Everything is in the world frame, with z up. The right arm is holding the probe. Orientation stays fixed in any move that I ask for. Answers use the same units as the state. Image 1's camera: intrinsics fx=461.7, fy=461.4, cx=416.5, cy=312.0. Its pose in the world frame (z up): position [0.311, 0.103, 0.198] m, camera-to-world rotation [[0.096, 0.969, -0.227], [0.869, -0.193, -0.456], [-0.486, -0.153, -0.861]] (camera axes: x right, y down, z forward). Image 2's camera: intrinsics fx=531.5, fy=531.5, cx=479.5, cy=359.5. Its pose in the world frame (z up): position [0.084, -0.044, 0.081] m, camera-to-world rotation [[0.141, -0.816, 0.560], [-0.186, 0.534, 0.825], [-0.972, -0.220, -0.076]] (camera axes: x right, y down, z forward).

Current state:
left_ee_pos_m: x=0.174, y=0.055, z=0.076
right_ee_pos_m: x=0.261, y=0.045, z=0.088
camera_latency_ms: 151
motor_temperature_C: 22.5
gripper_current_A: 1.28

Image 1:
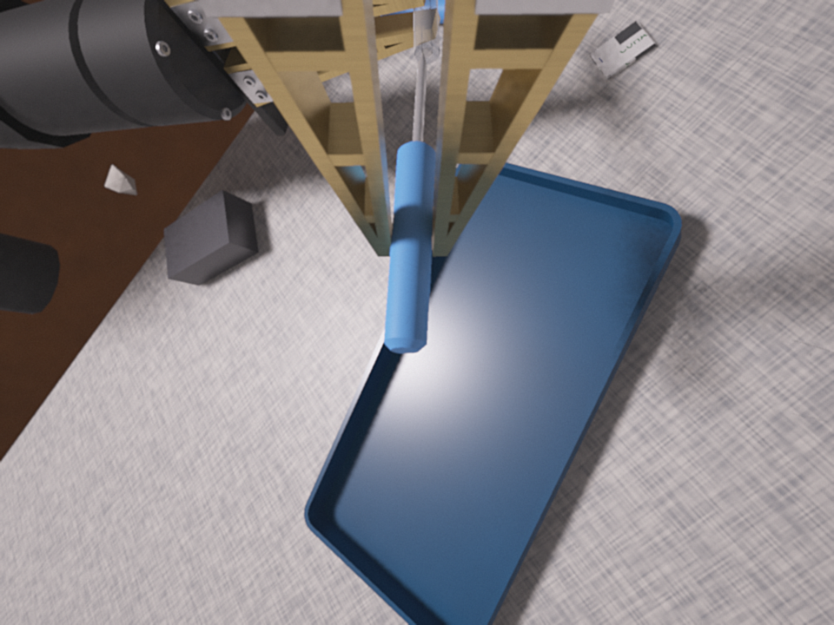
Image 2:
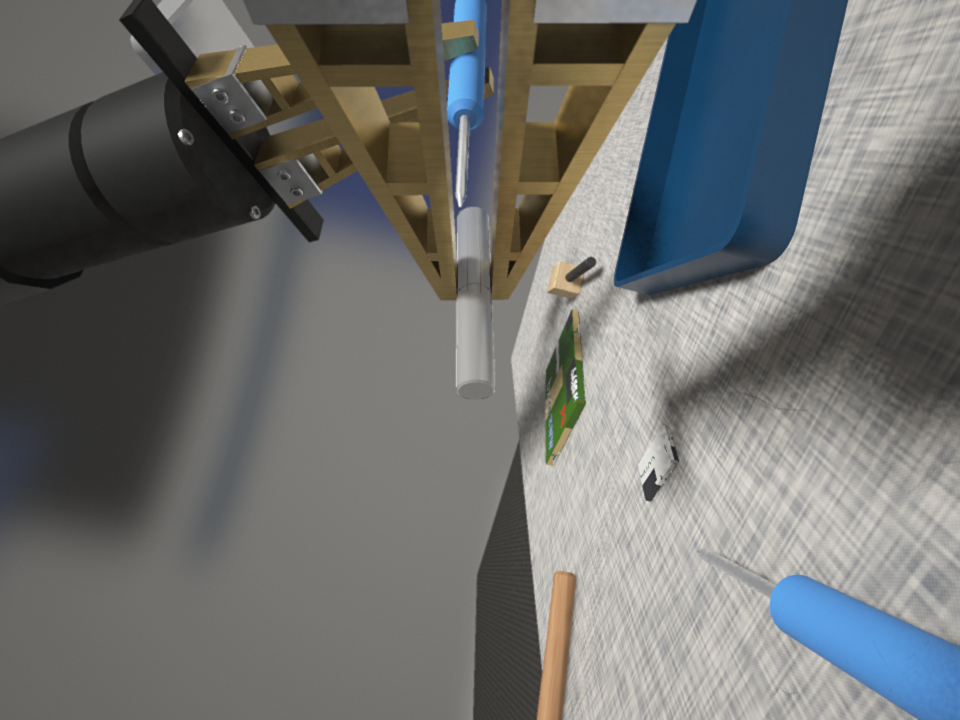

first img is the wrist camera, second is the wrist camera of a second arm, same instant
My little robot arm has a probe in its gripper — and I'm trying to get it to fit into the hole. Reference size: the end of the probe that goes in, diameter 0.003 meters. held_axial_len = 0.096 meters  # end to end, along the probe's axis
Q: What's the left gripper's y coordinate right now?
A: 0.055 m
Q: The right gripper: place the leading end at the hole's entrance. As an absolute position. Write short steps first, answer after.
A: Now at x=0.261, y=0.045, z=0.088
Move by x=-0.004, y=0.000, z=-0.004
x: 0.261 - 0.004 = 0.257
y: 0.045 + 0.000 = 0.045
z: 0.088 - 0.004 = 0.084
Answer: x=0.257, y=0.045, z=0.084
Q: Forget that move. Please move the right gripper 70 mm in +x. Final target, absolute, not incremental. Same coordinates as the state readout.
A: x=0.331, y=0.045, z=0.088
